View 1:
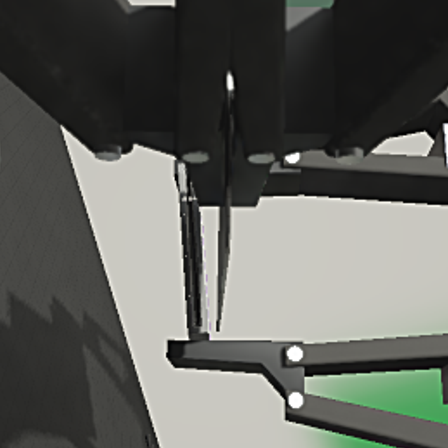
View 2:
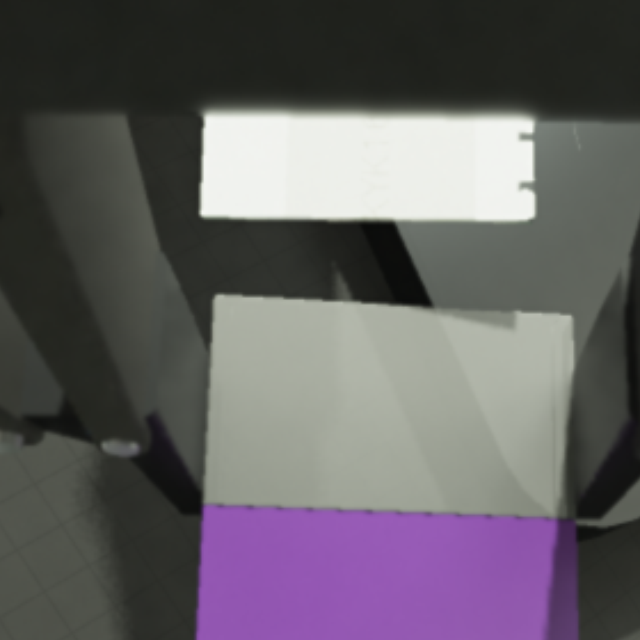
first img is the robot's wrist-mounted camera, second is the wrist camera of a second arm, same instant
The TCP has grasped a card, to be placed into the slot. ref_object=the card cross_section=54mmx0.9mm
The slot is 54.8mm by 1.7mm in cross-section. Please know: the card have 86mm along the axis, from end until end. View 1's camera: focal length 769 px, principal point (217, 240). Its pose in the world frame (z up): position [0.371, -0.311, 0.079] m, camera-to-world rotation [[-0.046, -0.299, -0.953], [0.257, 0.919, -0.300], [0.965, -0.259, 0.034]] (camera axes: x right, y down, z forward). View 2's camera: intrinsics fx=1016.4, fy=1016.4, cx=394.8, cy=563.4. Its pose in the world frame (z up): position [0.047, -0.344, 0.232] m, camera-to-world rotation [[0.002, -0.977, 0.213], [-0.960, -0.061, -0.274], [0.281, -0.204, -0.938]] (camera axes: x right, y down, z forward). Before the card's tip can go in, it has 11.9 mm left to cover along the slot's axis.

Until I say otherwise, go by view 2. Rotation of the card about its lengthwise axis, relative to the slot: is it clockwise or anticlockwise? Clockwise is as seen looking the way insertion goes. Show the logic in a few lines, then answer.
Across its tip, its midline runs from (210, 217) to (524, 221)
Matched to the slot, that would run from (208, 210) to (522, 228)
So it's rolled about 5° clockwise
Final answer: Clockwise
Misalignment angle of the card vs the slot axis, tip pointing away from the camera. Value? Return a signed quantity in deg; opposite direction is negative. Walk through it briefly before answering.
Tip at (367, 219)
10 mm back along its center line: (368, 162)
If it were straight, that would be at (368, 163)
The difference has a component of 1.3 px nearer to the camera
At about 3.46 px/mm, that's 1.3 / 3.46 = 0.4 mm
Its back end leans asin(0.4 / 10) = 2° that way, so its tip points further from the camera
Final answer: 2
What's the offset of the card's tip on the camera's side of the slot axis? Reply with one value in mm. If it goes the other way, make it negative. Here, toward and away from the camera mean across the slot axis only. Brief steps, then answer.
View 2: tip at (367, 219), slot at (394, 313)
View 1: tip at (219, 247), slot at (192, 244)
Let g be the gap along the axis, d the offset away from view 2's camera, and s the offset to the right in view 2
s ≈ -4.8 mm
In view 2 it looks 14.7 mm out along the axis: 0.91 g - 0.41 d - 0.01 s = 14.7
In view 1 it looks 8.4 mm across the axis (right is positive): -0.99 d + 0.15 s = 8.4
Solving: g = 12.0 mm, d = -9.2 mm
Final answer: 9.2
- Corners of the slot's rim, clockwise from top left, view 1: (184, 171), (189, 171), (200, 322), (194, 323)
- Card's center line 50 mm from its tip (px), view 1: (224, 189)
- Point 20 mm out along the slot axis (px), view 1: (189, 225)
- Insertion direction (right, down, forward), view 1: [0.01, 0.31, 0.95]
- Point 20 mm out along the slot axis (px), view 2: (396, 205)
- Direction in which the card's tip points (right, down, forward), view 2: [-0.01, 0.99, -0.14]
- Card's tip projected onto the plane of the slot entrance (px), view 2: (366, 287)
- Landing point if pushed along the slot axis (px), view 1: (219, 258)
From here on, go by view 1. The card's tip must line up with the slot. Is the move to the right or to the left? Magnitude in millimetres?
Left, 8.8 mm
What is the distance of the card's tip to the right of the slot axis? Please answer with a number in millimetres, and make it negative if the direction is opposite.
8.8
